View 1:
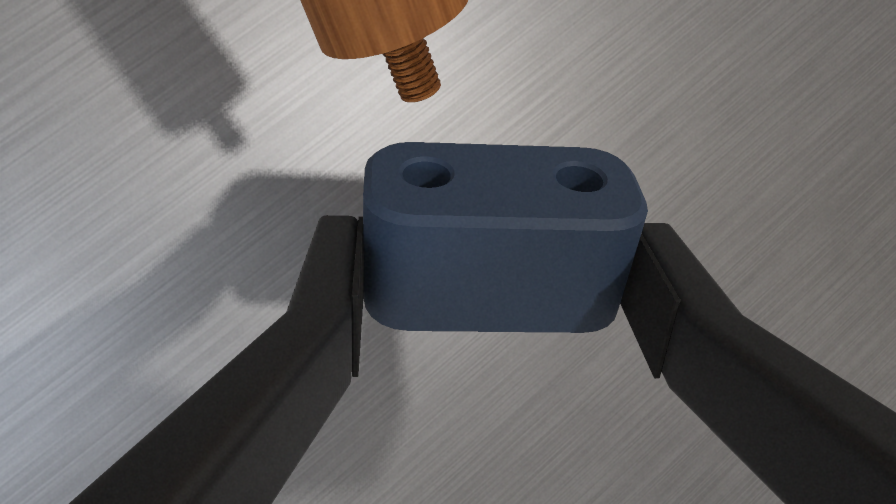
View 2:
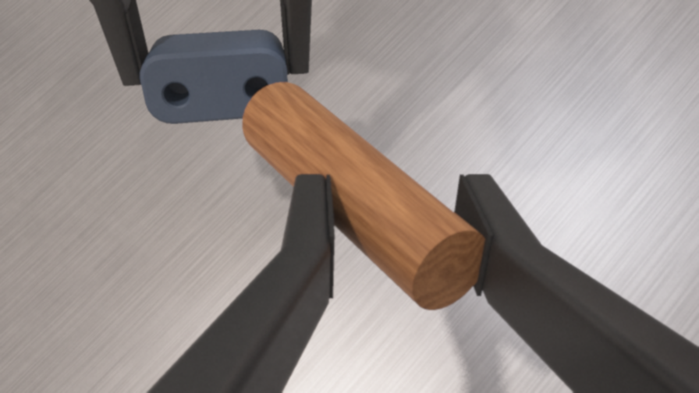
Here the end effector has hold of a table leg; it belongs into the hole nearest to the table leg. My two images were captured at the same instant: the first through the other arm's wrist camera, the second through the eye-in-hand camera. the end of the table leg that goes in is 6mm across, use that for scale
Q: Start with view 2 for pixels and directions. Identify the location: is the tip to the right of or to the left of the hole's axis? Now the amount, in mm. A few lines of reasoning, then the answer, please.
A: Tip at (262, 105), hole at (256, 89)
Gap along the axis ≈ 12.9 mm
Pushed straight in, it lands at (261, 89)
Its miss has a component of 5.0 px to the right
Scale that way ≈ 3.49 px/mm
Offset = 5.0 / 3.49 = 1.4 mm
=> 1.4 mm right

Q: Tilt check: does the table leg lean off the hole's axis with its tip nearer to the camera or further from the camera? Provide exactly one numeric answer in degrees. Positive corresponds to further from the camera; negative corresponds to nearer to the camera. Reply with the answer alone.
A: 0

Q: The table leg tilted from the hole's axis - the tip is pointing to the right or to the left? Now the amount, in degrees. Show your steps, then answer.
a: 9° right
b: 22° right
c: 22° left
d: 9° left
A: Tip at (262, 105)
50 mm back along its center line: (357, 188)
If it were straight, that would be at (267, 199)
The difference has a component of 91.0 px to the right
At about 4.94 px/mm, that's 91.0 / 4.94 = 18.4 mm
Its back end leans asin(18.4 / 50) = 22° that way, so its tip points to the left
=> c

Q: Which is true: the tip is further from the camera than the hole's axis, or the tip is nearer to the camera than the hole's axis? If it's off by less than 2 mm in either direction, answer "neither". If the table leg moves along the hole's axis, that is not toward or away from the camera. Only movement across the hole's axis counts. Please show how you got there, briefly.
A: View 2: tip at (262, 105), hole at (256, 89)
View 1: tip at (421, 91), hole at (426, 171)
Let g be the gap along the axis, d the offset away from view 2's camera, and s the offset to the right in view 2
s ≈ 1.4 mm
In view 2 it looks 4.3 mm out along the axis: 0.34 g + 0.94 d - 0.01 s = 4.3
In view 1 it looks 10.7 mm out along the axis: 0.83 g + 0.55 d = 10.7
Solving: g = 13.0 mm, d = -0.1 mm
=> neither
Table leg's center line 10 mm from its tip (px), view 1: (395, 23)
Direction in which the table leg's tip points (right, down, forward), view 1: [0.30, 0.74, 0.60]
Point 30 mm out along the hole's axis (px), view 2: (258, 131)
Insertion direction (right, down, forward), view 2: [-0.15, -0.51, 0.85]
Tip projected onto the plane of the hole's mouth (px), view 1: (417, 171)

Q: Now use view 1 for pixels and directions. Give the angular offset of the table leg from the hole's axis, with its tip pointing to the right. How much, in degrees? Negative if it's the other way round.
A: 22

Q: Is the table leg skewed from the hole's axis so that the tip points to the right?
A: Yes
